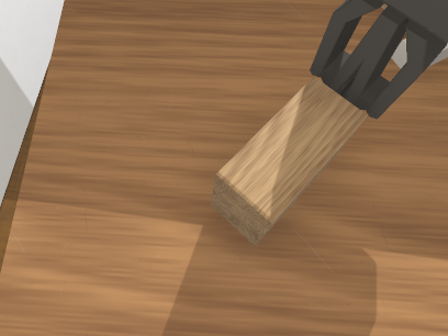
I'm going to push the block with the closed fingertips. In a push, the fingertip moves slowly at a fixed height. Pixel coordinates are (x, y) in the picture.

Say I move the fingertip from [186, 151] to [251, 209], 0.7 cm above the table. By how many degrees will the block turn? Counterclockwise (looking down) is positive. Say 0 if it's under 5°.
49
